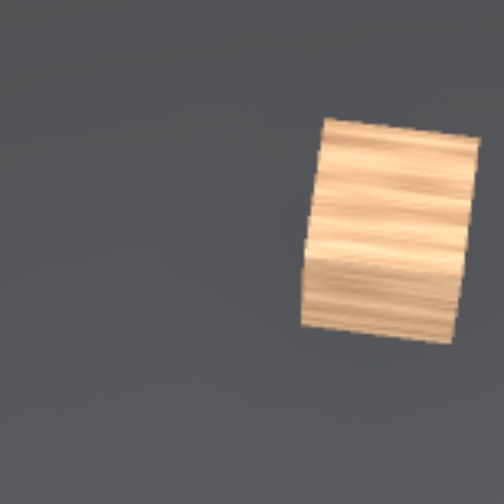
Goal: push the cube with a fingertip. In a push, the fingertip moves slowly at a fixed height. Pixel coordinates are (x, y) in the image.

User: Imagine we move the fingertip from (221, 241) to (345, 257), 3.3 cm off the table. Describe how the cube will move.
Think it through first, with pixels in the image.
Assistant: In the image, it goes mostly right.
The center of mass is at (388, 233). Projected to the push's height, it's at (391, 205).
The push's line passes below the center of mass.
Pushing right, below the center of mass, turns it counterclockwise.
Answer: It slides, and turns counterclockwise by about 30° (seen from above).
